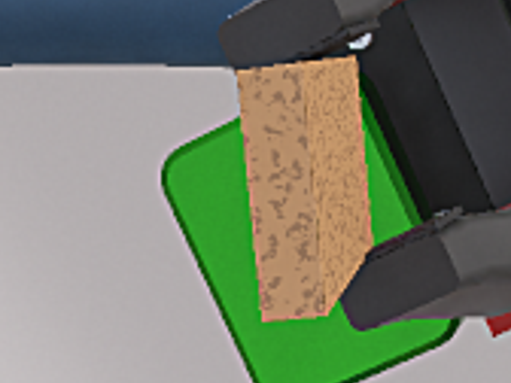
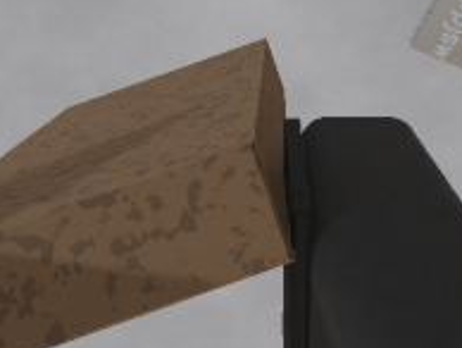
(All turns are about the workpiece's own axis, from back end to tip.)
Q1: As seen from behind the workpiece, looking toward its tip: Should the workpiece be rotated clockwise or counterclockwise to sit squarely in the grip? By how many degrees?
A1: Clockwise, 19°
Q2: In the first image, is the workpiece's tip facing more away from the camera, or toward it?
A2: Toward
